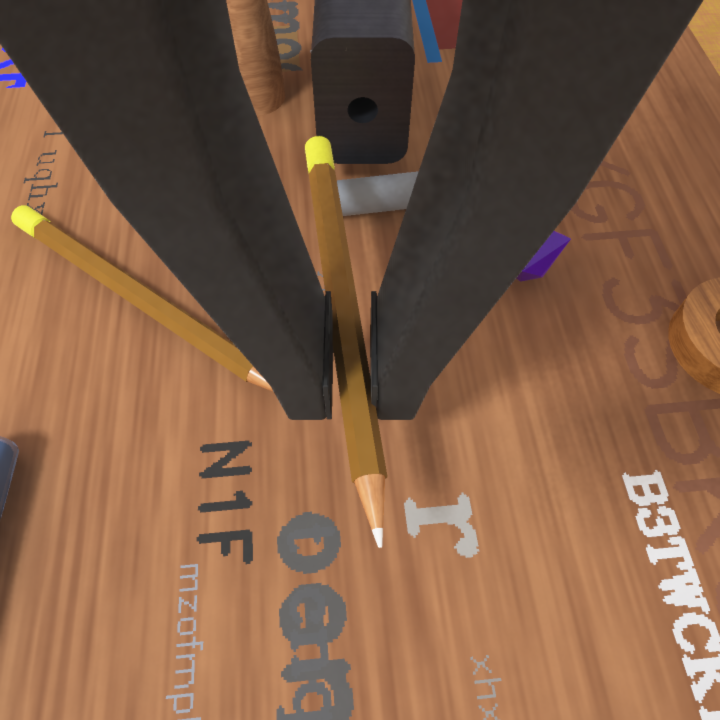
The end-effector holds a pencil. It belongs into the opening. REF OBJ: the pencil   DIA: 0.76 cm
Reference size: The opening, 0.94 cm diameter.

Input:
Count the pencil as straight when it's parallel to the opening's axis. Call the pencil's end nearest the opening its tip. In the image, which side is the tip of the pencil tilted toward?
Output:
Left

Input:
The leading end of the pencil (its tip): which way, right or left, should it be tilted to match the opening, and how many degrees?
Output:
Right, 8°

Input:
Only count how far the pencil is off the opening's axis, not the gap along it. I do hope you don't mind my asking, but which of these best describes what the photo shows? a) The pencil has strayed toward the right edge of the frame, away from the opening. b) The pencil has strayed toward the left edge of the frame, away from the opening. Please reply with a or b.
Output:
b

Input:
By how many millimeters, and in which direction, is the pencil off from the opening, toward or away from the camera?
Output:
1 mm toward the camera

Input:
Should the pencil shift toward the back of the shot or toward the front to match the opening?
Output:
Toward the back

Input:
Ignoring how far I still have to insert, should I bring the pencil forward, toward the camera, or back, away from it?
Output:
I should bring it back.
